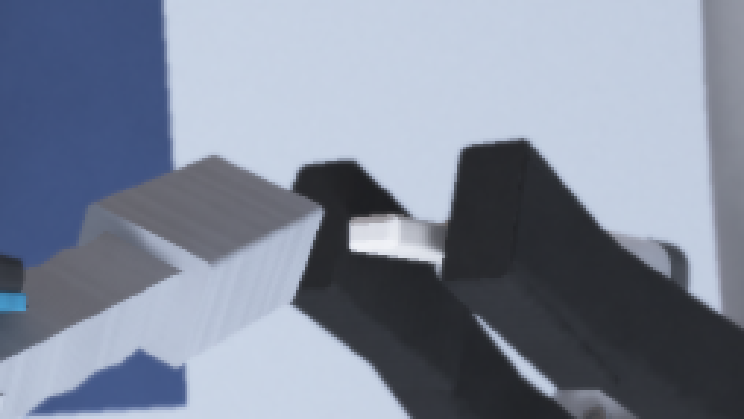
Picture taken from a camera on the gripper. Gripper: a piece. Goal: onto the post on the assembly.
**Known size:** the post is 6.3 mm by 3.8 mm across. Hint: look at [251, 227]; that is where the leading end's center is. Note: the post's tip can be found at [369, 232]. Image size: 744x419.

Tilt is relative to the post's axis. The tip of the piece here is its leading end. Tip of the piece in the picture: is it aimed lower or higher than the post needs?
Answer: higher
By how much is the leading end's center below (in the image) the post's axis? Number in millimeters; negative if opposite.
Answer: 1.5
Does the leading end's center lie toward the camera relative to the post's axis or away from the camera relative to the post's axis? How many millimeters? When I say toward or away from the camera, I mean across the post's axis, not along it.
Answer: toward, 1.7 mm
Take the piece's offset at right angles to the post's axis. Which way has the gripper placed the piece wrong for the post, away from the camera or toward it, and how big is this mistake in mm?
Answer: Toward the camera, 1.7 mm.
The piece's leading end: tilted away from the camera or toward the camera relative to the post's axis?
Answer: away
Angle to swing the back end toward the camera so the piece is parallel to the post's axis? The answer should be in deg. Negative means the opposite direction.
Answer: -5.2
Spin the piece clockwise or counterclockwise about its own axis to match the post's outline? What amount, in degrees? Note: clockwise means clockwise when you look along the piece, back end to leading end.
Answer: counterclockwise, 30.1°
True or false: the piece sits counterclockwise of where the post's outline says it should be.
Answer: False.
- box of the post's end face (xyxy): [351, 222, 387, 241]
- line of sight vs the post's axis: 28.1°
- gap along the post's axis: 26.8 mm
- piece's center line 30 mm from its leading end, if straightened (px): [60, 198]
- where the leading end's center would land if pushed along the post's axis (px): [380, 247]
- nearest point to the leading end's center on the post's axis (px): [240, 210]
